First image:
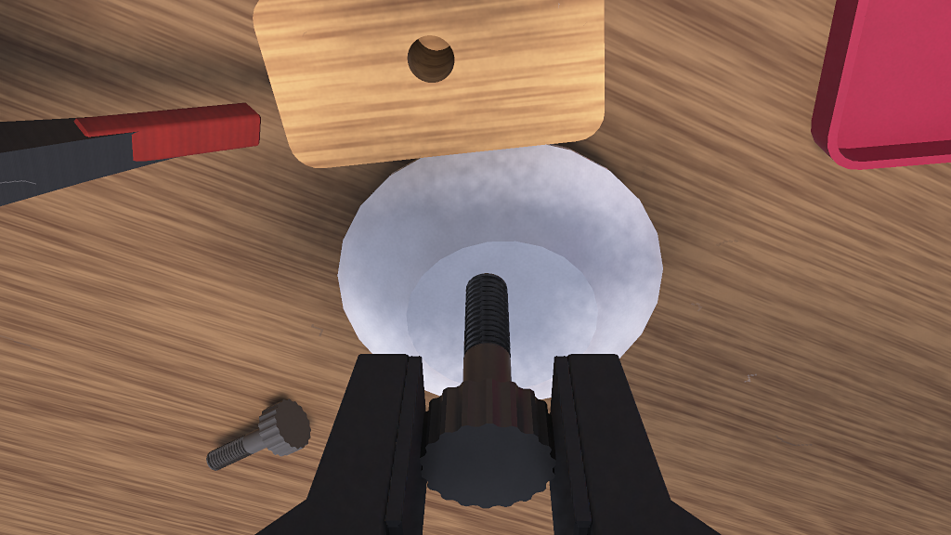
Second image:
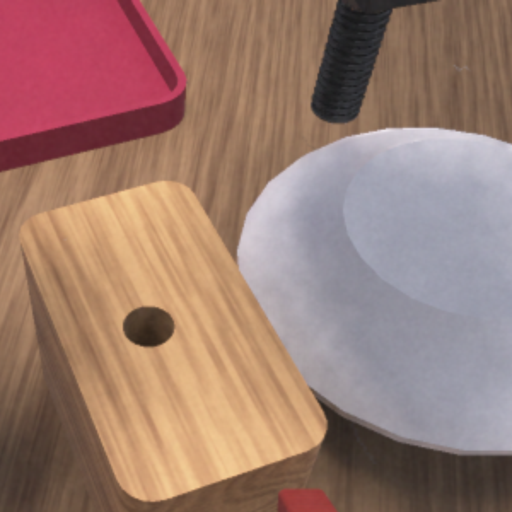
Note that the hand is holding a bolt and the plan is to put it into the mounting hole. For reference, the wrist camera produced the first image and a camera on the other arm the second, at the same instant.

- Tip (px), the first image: (486,288)
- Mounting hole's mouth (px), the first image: (430,59)
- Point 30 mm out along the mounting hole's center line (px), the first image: (421,116)
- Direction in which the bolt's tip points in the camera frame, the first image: [0.01, -0.60, 0.80]
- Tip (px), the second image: (334,109)
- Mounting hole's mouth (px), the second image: (148,326)
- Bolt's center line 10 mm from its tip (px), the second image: (350,52)
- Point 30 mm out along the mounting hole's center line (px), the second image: (150,201)
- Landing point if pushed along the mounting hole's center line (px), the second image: (301,249)
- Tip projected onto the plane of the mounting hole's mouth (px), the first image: (484,205)
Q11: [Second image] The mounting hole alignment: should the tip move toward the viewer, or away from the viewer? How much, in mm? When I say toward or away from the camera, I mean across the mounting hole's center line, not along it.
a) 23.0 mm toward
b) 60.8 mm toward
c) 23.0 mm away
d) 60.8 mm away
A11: a
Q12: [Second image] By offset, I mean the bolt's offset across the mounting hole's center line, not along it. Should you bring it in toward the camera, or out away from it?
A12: In toward the camera
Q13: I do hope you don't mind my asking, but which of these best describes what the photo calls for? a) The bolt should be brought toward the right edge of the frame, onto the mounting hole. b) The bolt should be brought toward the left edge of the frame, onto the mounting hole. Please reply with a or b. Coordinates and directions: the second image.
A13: b
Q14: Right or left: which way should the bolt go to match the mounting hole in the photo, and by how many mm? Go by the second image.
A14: Left, 25.9 mm
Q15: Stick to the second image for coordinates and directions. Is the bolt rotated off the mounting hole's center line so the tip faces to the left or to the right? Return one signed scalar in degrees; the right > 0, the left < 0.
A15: -3
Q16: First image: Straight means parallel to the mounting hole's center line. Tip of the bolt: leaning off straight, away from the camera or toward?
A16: Toward
